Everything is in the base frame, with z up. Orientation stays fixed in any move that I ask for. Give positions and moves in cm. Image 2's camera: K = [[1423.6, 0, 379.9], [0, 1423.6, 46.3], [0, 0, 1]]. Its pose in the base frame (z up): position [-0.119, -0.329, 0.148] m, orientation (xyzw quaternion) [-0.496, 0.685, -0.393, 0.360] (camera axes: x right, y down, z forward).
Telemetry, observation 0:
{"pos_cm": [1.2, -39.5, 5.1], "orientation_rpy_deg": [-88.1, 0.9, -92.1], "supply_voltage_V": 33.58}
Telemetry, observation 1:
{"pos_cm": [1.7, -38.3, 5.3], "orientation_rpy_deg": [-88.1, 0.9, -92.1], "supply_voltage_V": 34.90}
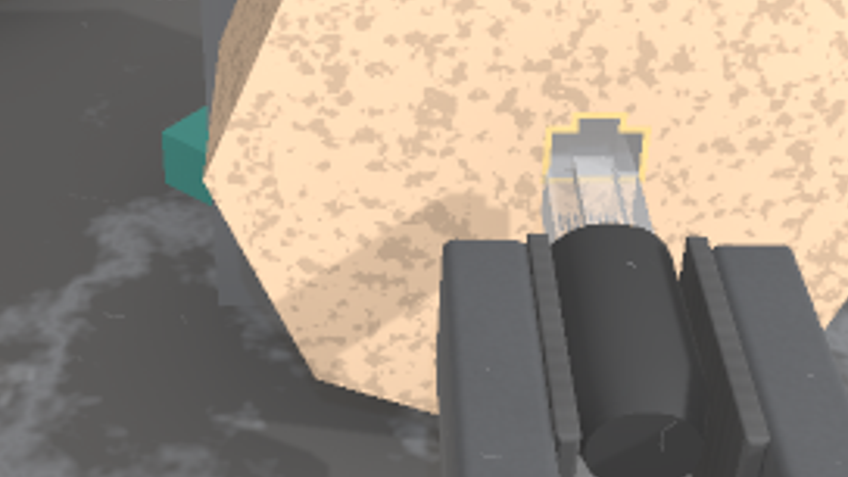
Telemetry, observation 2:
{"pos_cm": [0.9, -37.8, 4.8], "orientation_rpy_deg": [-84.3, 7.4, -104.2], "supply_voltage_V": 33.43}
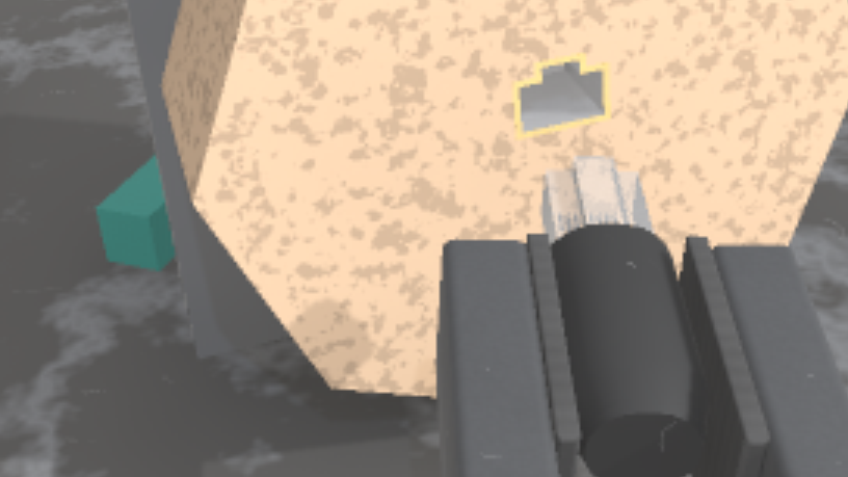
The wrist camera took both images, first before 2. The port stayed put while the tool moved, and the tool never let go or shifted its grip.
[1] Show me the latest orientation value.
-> [-84.3, 7.4, -104.2]
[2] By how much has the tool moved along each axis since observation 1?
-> [-0.8, 0.5, -0.5]
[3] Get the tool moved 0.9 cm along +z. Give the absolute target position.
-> [0.9, -37.8, 5.7]
